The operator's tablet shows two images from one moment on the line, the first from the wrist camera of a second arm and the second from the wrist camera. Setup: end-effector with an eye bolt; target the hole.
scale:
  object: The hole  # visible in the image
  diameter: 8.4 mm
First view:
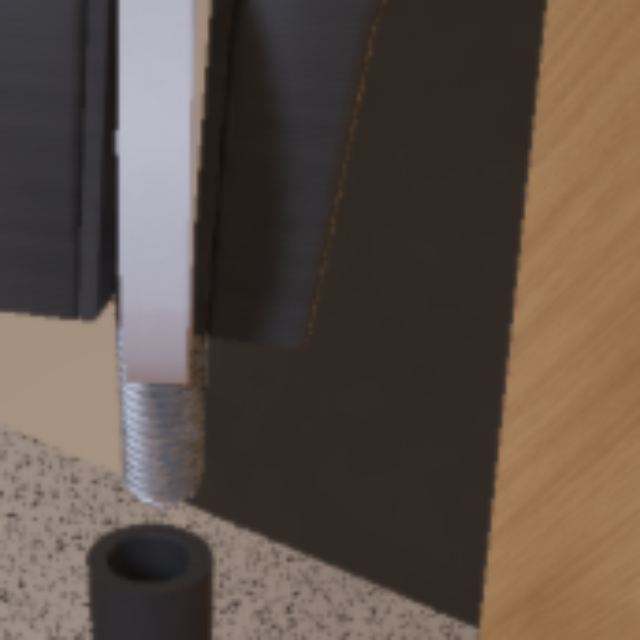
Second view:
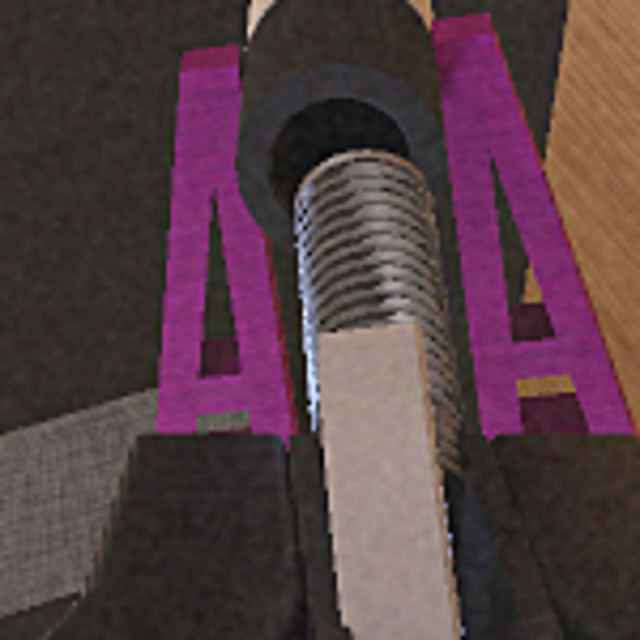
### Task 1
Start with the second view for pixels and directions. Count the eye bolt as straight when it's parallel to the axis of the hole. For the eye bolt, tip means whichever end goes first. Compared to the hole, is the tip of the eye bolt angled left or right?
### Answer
Left.
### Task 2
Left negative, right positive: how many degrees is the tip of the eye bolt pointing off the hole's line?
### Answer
-3°
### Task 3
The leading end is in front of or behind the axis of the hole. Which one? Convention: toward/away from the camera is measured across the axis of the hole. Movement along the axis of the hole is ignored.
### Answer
In front
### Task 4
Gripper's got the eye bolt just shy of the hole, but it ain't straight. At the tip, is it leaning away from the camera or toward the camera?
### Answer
Toward
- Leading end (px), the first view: [161, 476]
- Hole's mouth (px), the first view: [149, 557]
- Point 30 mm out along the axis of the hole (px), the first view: [141, 268]
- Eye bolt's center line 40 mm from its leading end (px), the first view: [160, 107]
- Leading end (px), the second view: [362, 200]
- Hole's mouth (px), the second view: [341, 165]
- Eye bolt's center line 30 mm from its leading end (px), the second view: [406, 587]
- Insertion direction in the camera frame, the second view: [0.06, -0.33, 0.94]
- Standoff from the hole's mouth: 9 mm
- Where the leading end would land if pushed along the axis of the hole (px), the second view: [361, 148]
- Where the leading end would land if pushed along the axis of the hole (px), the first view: [163, 552]
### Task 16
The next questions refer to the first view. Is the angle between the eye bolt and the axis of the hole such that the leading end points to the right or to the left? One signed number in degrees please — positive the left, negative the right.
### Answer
1
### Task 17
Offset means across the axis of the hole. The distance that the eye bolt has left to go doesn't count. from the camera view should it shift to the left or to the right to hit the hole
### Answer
to the left
